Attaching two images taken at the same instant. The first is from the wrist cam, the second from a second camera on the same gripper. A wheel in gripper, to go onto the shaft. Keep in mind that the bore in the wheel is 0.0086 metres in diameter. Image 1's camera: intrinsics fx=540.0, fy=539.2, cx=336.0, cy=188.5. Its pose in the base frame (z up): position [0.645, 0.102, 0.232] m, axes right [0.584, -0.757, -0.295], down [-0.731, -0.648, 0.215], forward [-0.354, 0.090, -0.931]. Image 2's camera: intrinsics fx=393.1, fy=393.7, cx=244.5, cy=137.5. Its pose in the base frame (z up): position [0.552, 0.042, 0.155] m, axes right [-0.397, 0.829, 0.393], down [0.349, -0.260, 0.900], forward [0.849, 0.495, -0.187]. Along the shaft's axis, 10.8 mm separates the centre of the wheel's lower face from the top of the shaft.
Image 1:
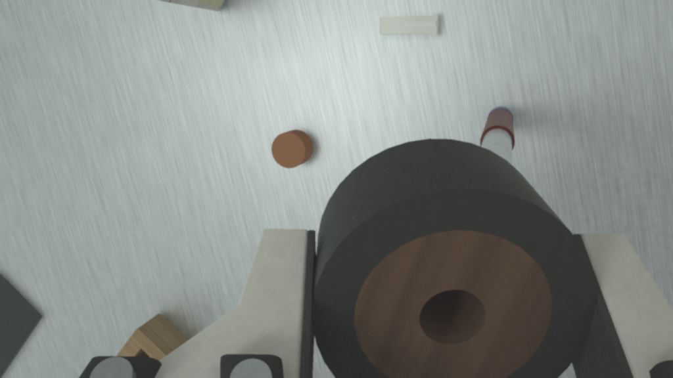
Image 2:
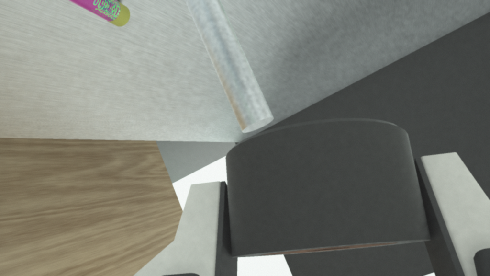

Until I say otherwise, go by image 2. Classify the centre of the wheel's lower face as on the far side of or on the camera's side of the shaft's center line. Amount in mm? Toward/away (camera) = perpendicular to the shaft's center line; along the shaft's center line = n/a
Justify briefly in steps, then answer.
Image 2: leading end at (313, 148), shaft at (258, 125)
Image 1: leading end at (428, 243), shaft at (490, 192)
Let g be the gap along the axis, d the offset away from image 2's camera, and s the offset to the right in image 2
s ≈ 8.8 mm
In image 2 it looks 9.1 mm out along the axis: 0.98 g + 0.2 d - 0.01 s = 9.1
In image 1 it looks 9.5 mm out along the axis: 0.22 g - 0.97 d + 0.02 s = 9.5
Solving: g = 10.8 mm, d = -7.2 mm
Final answer: camera's side, 7.2 mm

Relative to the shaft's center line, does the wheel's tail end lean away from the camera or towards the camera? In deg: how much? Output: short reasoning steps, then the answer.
If it were straight, the wheel would be seen about 85° from end-on
It's seen about 75° from end-on
Its tail end leans 85 - 75 = 10° towards the camera, so its leading end points away from the camera
Final answer: towards, 10°

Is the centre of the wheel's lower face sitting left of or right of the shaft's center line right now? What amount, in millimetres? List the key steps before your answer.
Leading end at (313, 148), shaft at (258, 125)
Gap along the axis ≈ 10.8 mm
Pushed straight on, it lands at (291, 102)
Its miss has a component of 39.9 px right
Scale that way ≈ 4.53 px/mm
Offset = 39.9 / 4.53 = 8.8 mm
Final answer: right, 8.8 mm

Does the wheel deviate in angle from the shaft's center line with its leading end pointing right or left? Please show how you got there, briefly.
Leading end at (313, 148)
20 mm back along its center line: (327, 249)
If it were straight, that would be at (356, 240)
The difference has a component of 30.4 px left
At about 5.19 px/mm, that's 30.4 / 5.19 = 5.9 mm
Its tail end leans asin(5.9 / 20) = 17° that way, so its leading end points right
Final answer: right
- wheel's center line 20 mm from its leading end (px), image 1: (452, 317)
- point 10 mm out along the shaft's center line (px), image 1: (488, 206)
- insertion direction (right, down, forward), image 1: [0.29, -0.22, 0.93]
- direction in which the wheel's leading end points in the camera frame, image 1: [0.00, -0.39, 0.92]
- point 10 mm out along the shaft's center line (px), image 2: (275, 164)
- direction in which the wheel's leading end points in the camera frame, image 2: [-0.08, -0.95, 0.31]
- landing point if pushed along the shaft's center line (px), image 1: (436, 225)

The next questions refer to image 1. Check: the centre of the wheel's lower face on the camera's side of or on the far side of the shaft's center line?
far side
